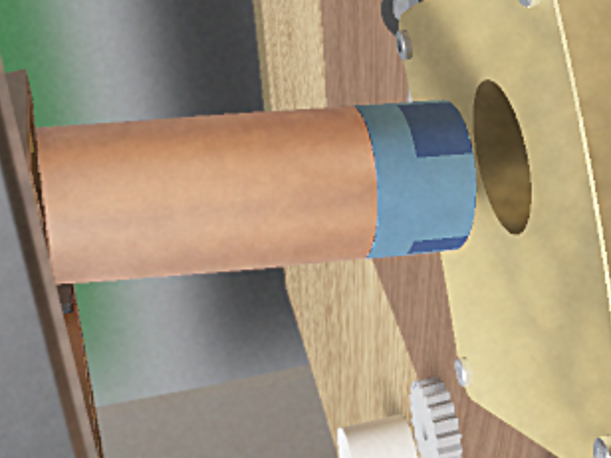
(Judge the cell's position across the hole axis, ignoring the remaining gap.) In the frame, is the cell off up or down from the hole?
down
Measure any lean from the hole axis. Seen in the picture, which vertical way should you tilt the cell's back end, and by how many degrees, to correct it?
Down, 6.9°
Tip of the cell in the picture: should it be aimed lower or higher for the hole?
higher
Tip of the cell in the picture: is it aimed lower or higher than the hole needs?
lower
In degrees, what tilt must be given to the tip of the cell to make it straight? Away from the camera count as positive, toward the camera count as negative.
-4.2°
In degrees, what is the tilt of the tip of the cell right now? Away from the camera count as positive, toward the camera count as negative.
+4.2°
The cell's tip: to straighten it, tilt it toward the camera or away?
Toward, by 4.2°.
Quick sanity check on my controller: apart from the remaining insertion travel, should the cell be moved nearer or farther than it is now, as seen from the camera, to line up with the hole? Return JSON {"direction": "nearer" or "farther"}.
{"direction": "nearer"}
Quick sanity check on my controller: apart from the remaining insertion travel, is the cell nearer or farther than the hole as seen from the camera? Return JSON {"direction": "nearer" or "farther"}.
{"direction": "farther"}
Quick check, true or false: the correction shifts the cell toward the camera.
True
